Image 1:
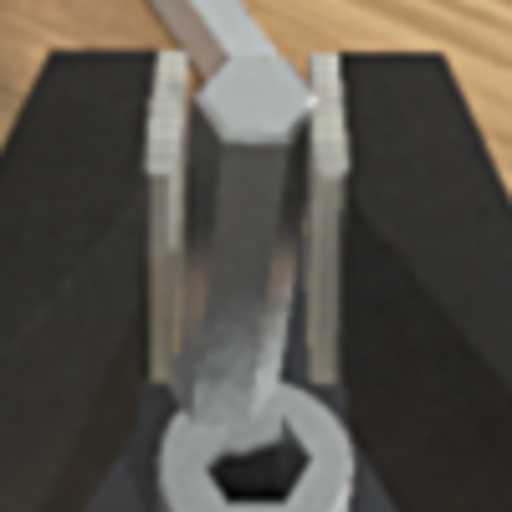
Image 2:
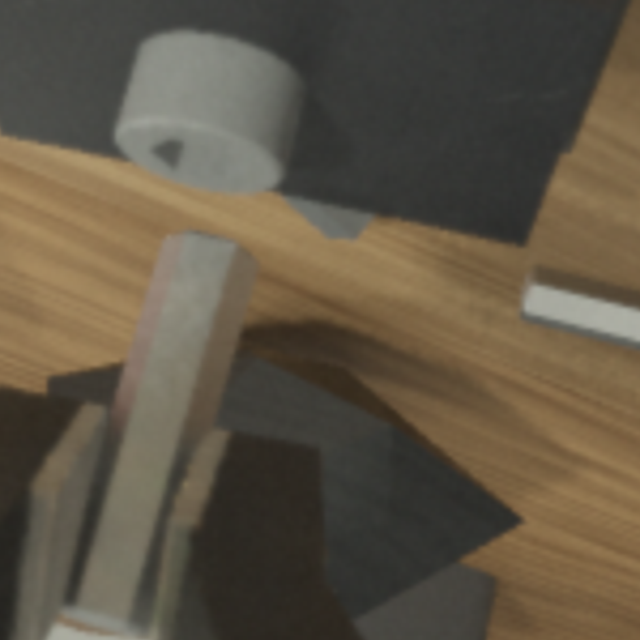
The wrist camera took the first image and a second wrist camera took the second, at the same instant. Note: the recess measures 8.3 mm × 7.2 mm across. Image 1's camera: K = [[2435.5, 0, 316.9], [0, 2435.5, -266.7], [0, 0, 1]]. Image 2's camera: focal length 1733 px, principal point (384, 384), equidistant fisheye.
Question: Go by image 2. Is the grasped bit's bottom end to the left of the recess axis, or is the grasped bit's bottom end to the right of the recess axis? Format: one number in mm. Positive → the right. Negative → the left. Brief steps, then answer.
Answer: Tip at (213, 246), recess at (198, 160)
Gap along the axis ≈ 6.2 mm
Pushed straight in, it lands at (231, 176)
Its miss has a component of 36.2 px to the right
Scale that way ≈ 12.33 px/mm
Offset = 36.2 / 12.33 = 2.9 mm
So: 2.9

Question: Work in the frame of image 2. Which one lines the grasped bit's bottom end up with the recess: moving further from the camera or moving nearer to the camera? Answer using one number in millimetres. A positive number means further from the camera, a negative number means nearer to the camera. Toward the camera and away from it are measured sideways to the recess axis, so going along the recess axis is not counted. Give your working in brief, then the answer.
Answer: Image 2: tip at (213, 246), recess at (198, 160)
Image 1: tip at (220, 385), recess at (255, 458)
Let g be the gap along the axis, d the offset away from image 2's camera, and s the offset to the right in image 2
s ≈ 2.9 mm
In image 2 it looks 6.4 mm out along the axis: 0.94 g + 0.35 d = 6.4
In image 1 it looks 4.7 mm out along the axis: 0.53 g + 0.84 d + 0.04 s = 4.7
Solving: g = 6.2 mm, d = 1.5 mm
So: -1.5

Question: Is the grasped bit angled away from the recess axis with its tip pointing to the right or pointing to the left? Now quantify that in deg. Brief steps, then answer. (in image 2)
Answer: Tip at (213, 246)
30 mm back along its center line: (108, 606)
If it were straight, that would be at (122, 610)
The difference has a component of 14.0 px to the left
At about 13.03 px/mm, that's 14.0 / 13.03 = 1.1 mm
Its back end leans asin(1.1 / 30) = 2° that way, so its tip points to the right
So: 2 degrees right
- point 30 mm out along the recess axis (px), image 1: (277, 196)
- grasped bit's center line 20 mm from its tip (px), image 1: (243, 209)
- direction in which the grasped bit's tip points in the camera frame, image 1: [-0.10, 0.75, 0.65]
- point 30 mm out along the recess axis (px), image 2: (104, 520)
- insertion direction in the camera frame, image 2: [0.21, -0.94, 0.25]
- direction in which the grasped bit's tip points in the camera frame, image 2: [0.25, -0.94, 0.25]
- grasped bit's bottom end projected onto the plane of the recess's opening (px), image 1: (217, 435)
